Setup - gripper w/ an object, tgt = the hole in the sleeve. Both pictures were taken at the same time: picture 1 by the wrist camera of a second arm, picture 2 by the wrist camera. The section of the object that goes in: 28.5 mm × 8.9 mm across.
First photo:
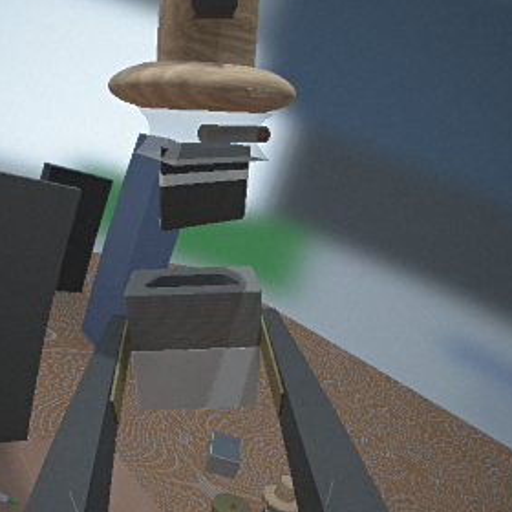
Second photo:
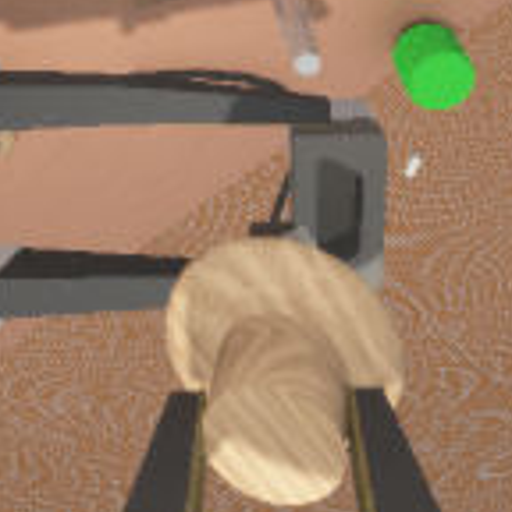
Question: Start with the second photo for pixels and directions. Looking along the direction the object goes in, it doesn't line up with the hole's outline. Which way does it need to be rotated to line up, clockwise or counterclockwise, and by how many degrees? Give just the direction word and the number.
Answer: clockwise 31
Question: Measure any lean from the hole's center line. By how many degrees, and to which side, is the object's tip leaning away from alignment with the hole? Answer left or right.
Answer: 6 degrees, right
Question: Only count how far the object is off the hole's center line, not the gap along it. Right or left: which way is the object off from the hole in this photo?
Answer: It's off to the left.
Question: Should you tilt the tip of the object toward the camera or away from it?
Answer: away
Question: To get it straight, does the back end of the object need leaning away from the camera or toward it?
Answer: Toward the camera
